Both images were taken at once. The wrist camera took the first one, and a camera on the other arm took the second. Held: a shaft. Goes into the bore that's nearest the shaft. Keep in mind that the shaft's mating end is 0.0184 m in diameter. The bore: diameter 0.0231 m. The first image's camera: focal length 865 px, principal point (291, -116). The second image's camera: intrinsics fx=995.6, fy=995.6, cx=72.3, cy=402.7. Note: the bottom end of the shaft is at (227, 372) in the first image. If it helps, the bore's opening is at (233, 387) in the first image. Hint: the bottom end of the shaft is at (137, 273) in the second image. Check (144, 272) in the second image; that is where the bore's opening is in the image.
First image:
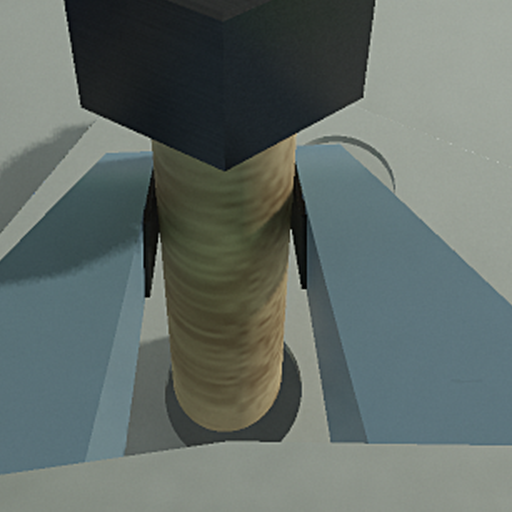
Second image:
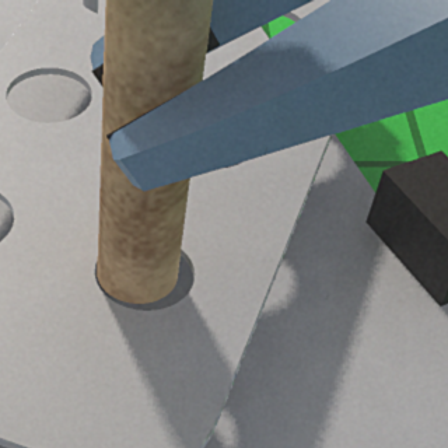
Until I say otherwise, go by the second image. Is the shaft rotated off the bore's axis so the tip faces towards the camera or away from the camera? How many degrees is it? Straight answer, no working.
0.0°
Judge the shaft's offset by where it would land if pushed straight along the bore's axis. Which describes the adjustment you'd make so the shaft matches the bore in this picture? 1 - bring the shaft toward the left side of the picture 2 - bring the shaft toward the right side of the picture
2
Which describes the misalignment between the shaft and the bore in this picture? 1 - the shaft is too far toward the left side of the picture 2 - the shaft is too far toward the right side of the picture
1
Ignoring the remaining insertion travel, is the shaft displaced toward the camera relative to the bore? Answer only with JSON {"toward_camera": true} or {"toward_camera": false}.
{"toward_camera": true}
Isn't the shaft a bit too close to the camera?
Yes
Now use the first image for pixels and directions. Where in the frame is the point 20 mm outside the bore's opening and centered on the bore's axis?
(233, 326)
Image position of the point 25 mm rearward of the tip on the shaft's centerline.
(226, 294)
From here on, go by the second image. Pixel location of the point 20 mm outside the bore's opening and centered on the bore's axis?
(150, 208)
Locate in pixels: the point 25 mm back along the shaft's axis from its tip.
(143, 190)
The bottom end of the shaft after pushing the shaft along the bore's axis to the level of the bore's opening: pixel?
(137, 276)
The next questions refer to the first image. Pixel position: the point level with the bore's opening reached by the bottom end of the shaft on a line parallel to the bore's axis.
(227, 375)
